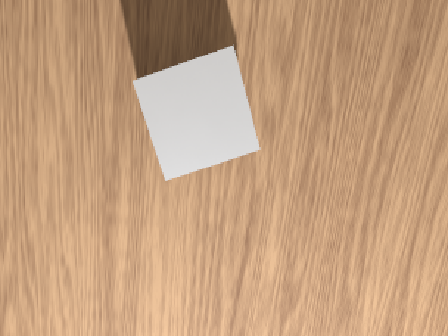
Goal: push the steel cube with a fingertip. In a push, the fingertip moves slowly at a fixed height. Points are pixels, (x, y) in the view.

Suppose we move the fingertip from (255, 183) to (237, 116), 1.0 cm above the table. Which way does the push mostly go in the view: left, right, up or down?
up

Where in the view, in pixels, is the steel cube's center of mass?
(194, 116)

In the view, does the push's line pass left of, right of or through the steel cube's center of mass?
Right of it

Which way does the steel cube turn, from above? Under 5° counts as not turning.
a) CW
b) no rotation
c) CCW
c
